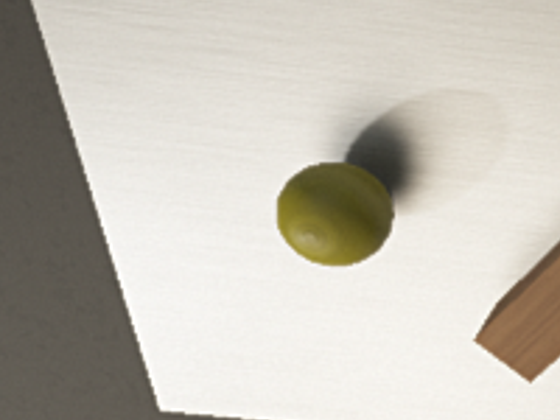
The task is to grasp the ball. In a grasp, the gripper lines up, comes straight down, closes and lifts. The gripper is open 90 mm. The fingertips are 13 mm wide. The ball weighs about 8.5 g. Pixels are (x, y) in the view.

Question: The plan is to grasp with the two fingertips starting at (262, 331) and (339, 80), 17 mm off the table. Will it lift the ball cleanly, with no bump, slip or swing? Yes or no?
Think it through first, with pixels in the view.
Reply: Way in: clear.
The fingers overlap it by 13 mm from their tips.
Width at the pads: 28 mm
Once gripped, the pads press on it about 15° from head-on.
Weight: about 8.5 g
Center of mass: (336, 214), 8 mm horizontally from the middle of where it's gripped
The pads can hold that.
Answer: Yes
